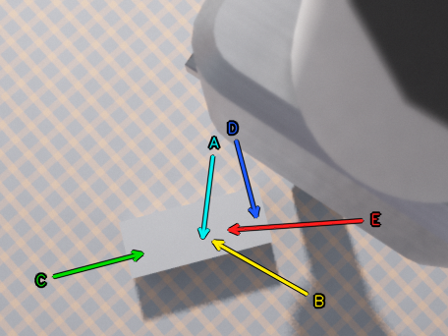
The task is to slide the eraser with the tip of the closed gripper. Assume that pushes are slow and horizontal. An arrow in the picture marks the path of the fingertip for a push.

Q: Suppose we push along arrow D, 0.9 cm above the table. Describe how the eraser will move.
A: It slides, and turns clockwise by about 25° (seen from above).
